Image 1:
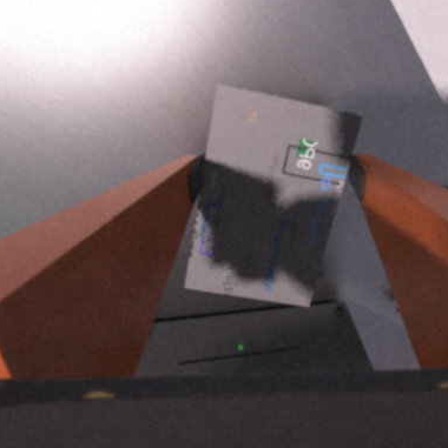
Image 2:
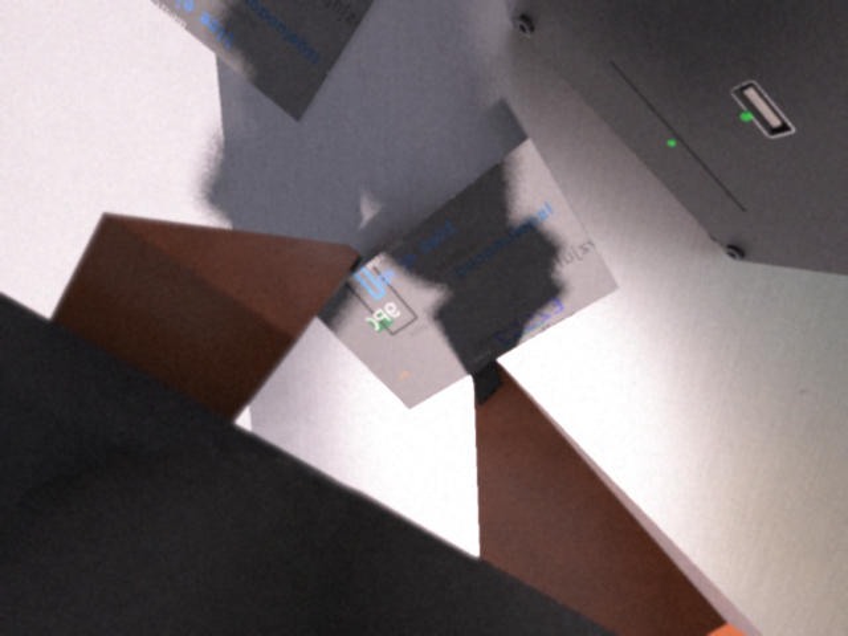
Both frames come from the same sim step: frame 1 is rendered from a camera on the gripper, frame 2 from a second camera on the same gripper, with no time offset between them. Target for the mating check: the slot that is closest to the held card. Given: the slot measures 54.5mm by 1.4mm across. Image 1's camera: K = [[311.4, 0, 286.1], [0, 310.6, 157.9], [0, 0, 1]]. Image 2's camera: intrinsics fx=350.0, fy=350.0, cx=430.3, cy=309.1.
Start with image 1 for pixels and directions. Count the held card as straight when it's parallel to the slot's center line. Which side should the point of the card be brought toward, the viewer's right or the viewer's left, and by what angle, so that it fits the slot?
The viewer's right, 11°
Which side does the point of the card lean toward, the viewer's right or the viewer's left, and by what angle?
The viewer's left, 11°
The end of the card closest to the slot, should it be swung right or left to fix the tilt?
It should be swung right.
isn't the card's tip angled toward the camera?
yes
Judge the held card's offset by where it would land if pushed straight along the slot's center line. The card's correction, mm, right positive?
-3 mm
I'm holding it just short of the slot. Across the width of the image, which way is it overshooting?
To the right.
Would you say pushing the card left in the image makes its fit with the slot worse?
No
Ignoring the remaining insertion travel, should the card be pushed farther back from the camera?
No.
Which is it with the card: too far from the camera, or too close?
Too far from the camera, 4 mm.
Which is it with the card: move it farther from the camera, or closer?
Move it closer to the camera, 4 mm.
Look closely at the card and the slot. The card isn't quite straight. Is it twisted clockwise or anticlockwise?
clockwise
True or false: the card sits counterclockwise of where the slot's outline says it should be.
False.
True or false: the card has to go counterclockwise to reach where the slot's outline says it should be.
True.
